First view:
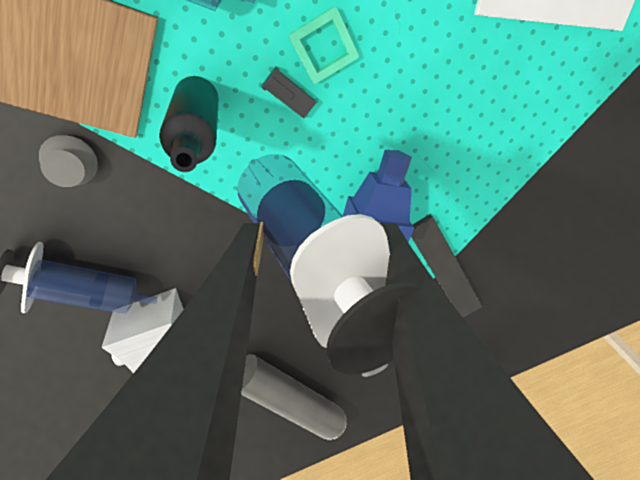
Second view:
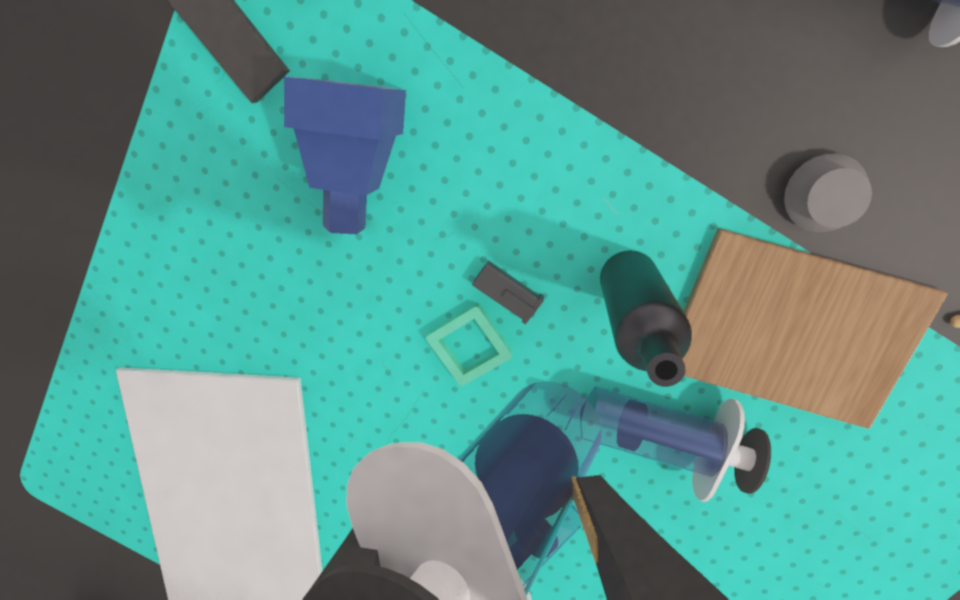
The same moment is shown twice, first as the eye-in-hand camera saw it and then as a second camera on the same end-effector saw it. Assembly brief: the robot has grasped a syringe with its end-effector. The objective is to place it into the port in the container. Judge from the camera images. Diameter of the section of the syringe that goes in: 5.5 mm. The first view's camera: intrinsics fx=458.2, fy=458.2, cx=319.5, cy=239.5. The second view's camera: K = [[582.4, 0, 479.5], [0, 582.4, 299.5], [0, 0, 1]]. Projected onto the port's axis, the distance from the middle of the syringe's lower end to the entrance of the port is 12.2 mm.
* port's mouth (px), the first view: (183, 160)
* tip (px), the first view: (254, 164)
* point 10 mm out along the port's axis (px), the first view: (181, 170)
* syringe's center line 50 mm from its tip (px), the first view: (313, 243)
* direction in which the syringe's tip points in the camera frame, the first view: [-0.44, -0.56, 0.70]
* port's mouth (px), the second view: (666, 370)
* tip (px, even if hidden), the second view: (570, 401)
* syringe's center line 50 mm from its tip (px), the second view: (496, 509)
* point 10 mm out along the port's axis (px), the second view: (673, 387)
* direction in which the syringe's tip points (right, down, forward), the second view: [0.41, -0.24, 0.88]
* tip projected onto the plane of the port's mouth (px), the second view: (569, 379)
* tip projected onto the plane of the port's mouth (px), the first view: (252, 151)
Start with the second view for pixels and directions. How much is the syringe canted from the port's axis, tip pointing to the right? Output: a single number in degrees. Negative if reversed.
15
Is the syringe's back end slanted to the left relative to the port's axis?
yes
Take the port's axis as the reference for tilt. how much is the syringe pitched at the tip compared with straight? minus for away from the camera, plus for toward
-9°
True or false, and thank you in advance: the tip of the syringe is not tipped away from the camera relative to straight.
False
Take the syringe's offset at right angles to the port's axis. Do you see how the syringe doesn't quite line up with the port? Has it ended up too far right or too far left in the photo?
It's ended up too far left.
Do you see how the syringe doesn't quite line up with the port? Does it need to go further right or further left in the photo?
It needs to go further right.
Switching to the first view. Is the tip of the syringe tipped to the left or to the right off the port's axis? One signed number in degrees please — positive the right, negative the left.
-17
